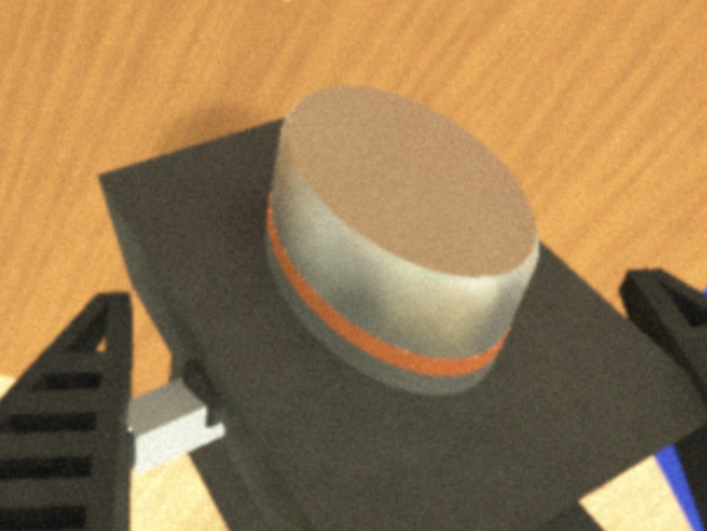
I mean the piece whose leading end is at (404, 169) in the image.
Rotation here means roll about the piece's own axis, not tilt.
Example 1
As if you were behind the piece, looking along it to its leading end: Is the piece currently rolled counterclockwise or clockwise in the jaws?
clockwise

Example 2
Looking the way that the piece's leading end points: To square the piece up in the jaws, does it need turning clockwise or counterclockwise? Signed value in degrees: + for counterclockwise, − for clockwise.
27

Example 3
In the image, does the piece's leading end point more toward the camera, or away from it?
toward

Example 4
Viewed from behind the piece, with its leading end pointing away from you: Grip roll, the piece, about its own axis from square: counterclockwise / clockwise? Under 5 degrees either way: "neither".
clockwise

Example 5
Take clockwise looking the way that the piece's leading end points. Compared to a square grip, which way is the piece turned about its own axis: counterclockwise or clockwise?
clockwise
